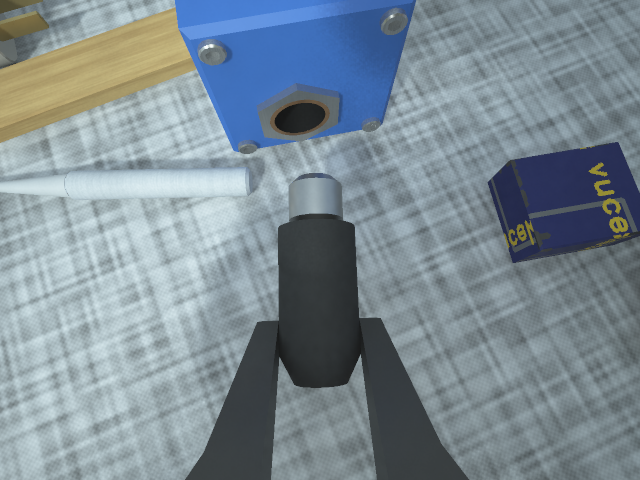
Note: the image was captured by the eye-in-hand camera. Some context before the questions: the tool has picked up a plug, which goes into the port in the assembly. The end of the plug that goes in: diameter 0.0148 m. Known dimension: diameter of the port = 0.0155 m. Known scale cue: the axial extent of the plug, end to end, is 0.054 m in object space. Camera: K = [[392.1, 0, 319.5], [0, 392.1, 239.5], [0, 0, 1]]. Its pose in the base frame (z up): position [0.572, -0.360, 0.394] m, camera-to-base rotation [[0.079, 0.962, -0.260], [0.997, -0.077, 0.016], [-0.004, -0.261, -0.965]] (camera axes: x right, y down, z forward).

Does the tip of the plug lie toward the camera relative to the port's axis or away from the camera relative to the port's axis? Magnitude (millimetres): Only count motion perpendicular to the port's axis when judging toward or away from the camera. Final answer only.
Toward, 3.1 mm
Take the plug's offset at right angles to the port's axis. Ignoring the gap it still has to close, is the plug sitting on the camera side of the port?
Yes
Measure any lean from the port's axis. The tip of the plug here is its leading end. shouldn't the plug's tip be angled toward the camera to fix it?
no
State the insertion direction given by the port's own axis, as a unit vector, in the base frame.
[-0.99, -0.12, 0.00]
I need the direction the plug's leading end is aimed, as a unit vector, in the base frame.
[-1.00, 0.05, 0.07]
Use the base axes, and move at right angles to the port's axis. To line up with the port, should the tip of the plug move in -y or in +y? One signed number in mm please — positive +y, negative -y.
-0.3
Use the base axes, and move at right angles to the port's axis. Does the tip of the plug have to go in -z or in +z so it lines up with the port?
-z
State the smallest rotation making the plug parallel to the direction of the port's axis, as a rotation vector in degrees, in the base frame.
[0, -4, 10]
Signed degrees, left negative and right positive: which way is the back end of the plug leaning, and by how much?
-10°
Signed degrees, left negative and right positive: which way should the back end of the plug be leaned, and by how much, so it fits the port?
+10°
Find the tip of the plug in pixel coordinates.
(314, 179)
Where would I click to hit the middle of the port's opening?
(300, 118)
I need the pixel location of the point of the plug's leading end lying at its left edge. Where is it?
(296, 180)
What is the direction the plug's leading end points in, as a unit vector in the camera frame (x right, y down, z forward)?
[-0.03, -0.98, 0.20]
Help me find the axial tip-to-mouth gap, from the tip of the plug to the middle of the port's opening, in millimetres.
21.7 mm
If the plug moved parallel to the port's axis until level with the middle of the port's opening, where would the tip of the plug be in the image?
(300, 112)
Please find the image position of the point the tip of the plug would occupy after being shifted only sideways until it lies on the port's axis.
(313, 184)
